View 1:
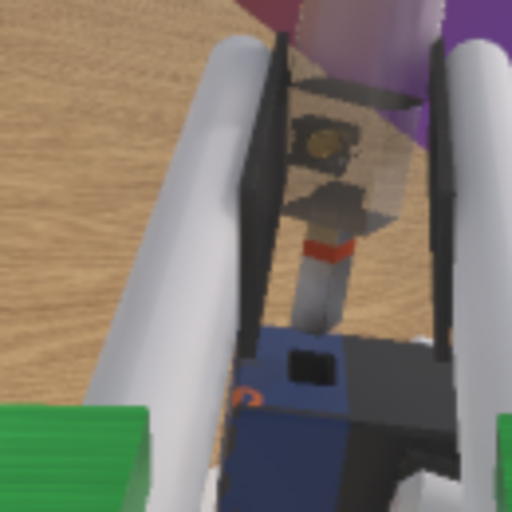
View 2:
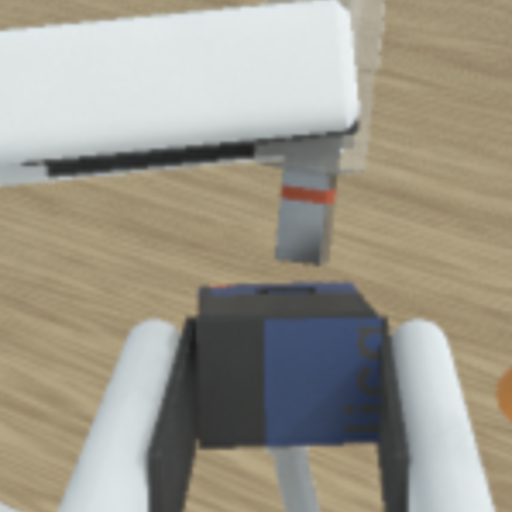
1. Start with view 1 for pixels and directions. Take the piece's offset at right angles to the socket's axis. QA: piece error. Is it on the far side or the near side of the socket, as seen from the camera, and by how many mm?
Far side, 2.3 mm
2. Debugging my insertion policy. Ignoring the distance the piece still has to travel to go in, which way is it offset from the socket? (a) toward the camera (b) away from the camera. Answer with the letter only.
b
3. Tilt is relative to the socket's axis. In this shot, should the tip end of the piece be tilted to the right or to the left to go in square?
It should be tilted to the right.
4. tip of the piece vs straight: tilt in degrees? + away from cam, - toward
-6°
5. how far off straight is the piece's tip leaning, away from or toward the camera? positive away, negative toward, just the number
-6°
